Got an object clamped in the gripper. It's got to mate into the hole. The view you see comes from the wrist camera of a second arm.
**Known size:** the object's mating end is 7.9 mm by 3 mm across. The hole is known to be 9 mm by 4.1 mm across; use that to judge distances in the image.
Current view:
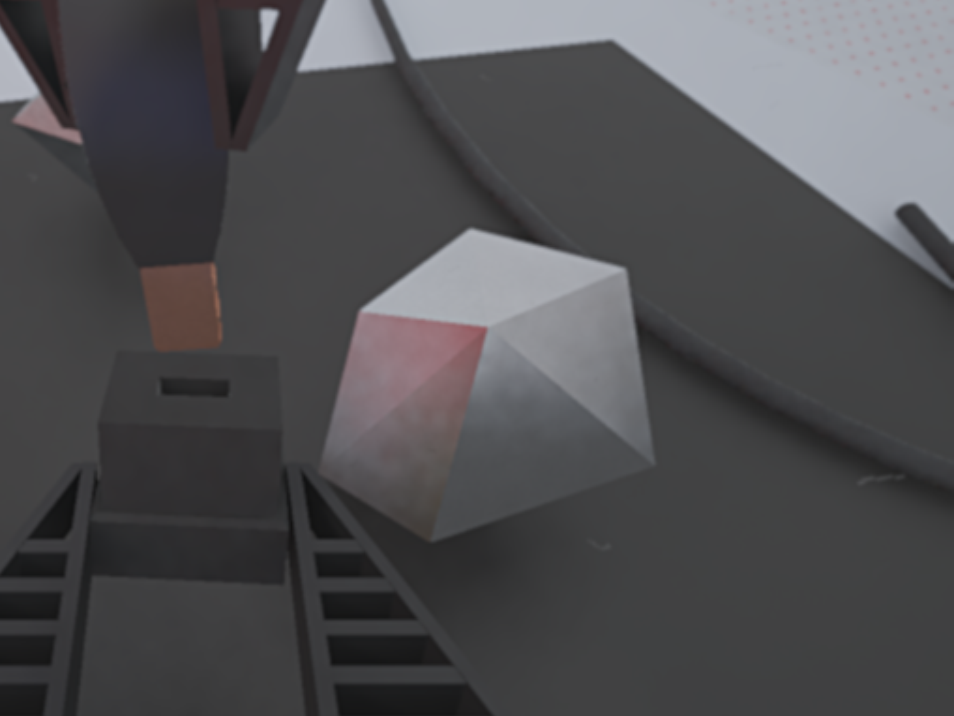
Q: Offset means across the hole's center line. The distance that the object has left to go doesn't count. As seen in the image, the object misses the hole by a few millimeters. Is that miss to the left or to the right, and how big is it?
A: To the left, 1 mm
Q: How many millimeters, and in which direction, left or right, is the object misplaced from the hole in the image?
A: 1 mm, left
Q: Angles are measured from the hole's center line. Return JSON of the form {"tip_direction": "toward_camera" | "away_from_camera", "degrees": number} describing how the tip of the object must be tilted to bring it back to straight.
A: {"tip_direction": "toward_camera", "degrees": 10}
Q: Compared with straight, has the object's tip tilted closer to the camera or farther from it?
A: Farther from the camera.
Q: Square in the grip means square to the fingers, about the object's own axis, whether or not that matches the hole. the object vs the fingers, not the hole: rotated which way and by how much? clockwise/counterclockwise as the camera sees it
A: counterclockwise, 25°
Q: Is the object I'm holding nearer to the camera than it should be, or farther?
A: It's nearer than it should be.
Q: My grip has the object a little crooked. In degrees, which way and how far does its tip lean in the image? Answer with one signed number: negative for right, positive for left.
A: -7°
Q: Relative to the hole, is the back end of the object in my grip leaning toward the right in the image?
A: No
